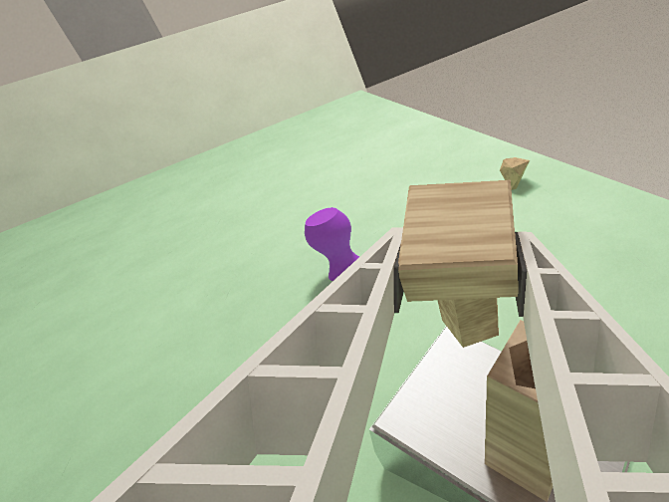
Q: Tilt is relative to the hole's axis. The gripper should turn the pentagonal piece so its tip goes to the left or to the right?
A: So the tip goes to the left.
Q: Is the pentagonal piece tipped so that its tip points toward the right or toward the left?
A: Its tip points toward the right.
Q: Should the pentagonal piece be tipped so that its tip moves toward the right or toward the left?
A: Its tip should move toward the left.
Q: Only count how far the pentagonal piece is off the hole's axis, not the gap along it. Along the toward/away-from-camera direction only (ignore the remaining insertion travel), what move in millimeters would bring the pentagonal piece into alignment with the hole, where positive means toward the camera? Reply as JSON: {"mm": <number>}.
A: {"mm": 11.4}
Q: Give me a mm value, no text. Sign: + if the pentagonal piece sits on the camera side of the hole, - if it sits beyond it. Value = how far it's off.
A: -11.4
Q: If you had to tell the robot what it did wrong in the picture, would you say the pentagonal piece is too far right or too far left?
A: I'd say it's too far left.
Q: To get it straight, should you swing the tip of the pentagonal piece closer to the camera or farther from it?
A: closer
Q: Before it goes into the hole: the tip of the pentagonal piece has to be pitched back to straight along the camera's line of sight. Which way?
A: Toward the lens
